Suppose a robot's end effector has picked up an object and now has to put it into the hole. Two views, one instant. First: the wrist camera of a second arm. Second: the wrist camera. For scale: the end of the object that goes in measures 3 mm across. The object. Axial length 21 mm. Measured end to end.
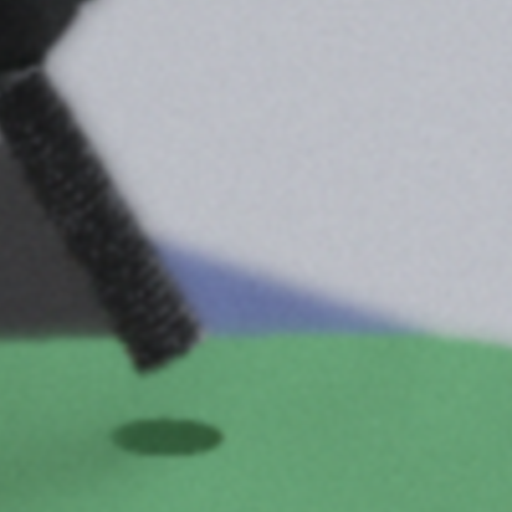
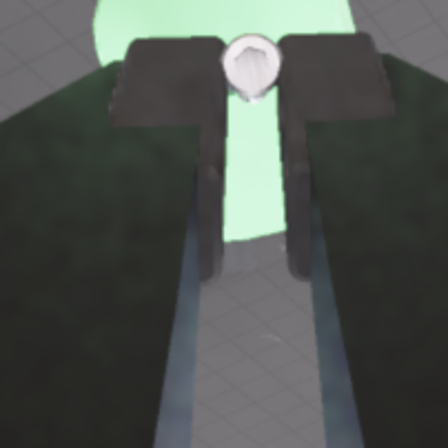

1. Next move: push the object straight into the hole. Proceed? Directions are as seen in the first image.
No. Tilt the object's rear end 31° to the right and 6° toward the viewer, pivoting on its tip. Move the object 2 mm toward the viewer. Then slide it straight in.
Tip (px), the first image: (174, 354)
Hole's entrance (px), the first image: (167, 437)
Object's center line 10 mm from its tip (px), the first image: (22, 102)
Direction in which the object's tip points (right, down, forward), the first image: [0.48, 0.85, 0.20]
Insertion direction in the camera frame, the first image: [-0.05, 0.96, 0.26]
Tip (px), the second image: (252, 87)
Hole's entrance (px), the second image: (225, 77)
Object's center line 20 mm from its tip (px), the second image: (251, 65)
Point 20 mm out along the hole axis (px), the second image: (214, 198)
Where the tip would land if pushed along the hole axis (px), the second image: (252, 76)
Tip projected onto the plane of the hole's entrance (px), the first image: (172, 413)
